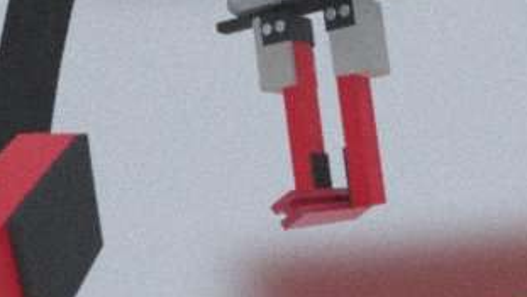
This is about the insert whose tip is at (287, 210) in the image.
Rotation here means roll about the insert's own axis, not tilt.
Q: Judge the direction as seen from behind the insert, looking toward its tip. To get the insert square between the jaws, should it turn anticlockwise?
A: yes
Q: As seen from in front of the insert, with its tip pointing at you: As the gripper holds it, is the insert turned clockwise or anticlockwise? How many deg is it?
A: 28° anticlockwise
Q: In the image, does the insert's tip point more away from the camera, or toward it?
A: toward
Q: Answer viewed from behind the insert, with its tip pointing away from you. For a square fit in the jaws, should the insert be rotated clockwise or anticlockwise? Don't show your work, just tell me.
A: anticlockwise
